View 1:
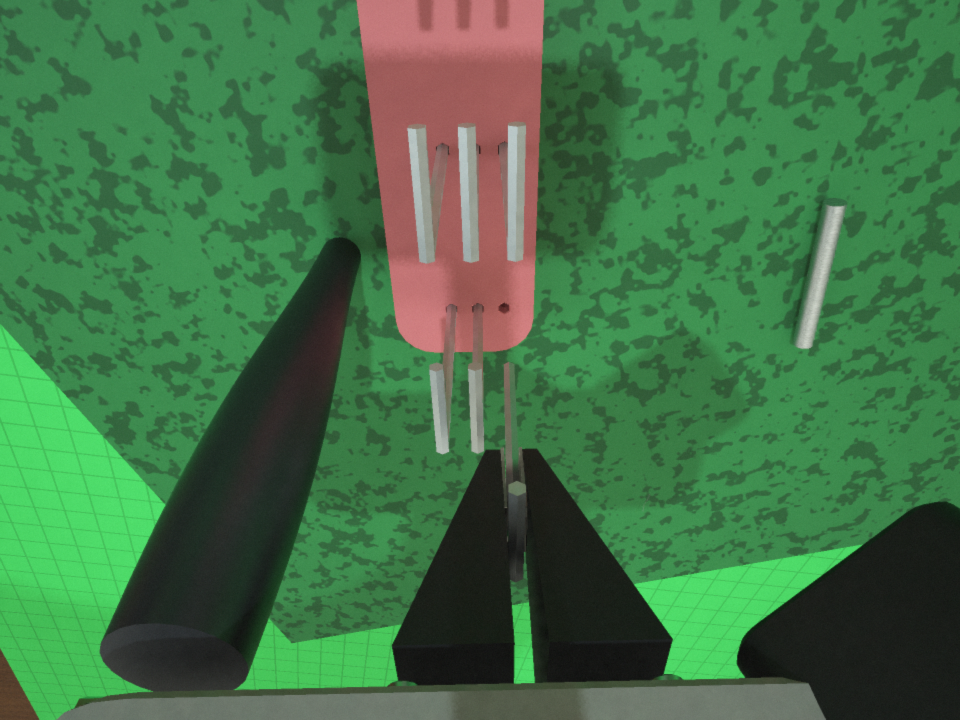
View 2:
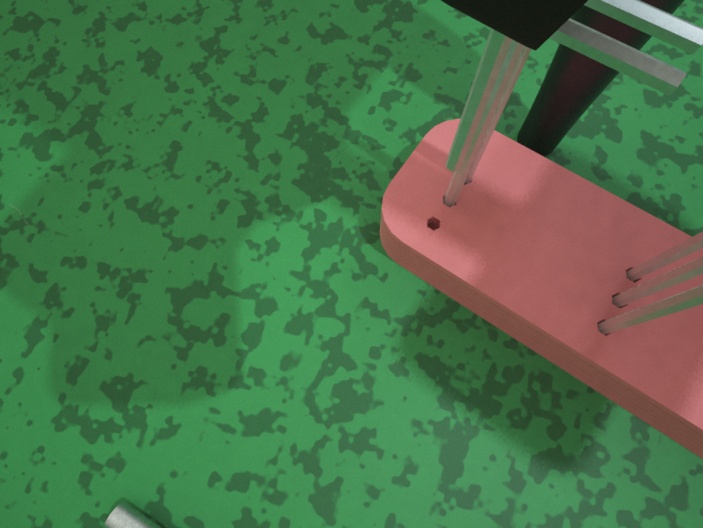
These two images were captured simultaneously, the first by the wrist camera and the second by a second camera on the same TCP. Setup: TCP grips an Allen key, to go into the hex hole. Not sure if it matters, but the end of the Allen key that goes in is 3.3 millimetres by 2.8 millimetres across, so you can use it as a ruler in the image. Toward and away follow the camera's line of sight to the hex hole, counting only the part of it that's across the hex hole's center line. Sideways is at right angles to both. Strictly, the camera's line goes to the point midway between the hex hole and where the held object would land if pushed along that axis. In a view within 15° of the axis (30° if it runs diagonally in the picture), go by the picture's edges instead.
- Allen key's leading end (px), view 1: (508, 366)
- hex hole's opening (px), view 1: (504, 308)
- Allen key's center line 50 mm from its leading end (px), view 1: (513, 513)
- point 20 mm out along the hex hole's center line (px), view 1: (506, 345)
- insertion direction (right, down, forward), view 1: [0.00, -0.59, 0.81]
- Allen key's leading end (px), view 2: (453, 165)
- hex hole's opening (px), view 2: (434, 223)
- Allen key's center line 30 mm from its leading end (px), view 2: (496, 48)
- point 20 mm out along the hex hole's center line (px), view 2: (447, 187)
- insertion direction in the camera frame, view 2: [0.03, 0.31, 0.95]
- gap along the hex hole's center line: 0.0293 m
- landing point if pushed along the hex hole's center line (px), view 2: (432, 223)
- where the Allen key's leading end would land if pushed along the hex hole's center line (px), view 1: (505, 309)
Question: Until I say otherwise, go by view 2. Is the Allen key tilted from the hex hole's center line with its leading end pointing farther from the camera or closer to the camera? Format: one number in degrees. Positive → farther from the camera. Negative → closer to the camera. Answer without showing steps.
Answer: -1
